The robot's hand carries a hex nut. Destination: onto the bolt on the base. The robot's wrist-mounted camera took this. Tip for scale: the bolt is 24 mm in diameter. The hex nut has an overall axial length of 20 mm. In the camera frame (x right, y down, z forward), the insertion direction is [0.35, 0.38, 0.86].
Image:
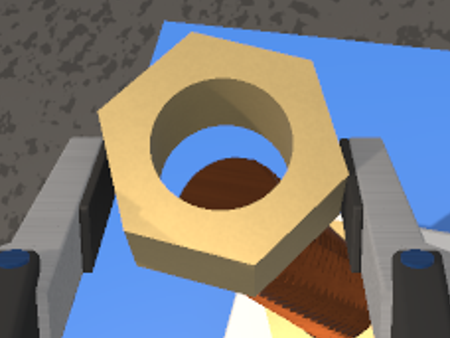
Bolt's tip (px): [226, 212]
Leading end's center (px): [224, 185]
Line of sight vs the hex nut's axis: 21°
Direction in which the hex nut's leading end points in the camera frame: [0.00, 0.43, 0.90]
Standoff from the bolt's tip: 9.2 mm
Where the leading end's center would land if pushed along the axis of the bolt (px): [242, 199]
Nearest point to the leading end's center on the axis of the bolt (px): [208, 198]
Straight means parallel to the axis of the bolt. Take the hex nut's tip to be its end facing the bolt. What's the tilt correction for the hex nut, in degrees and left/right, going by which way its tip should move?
20° right
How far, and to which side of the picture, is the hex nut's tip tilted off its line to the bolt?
20° to the left
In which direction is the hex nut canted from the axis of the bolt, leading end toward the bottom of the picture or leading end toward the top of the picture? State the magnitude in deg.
2° down
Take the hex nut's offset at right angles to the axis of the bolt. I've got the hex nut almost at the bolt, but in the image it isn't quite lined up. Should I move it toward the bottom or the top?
bottom
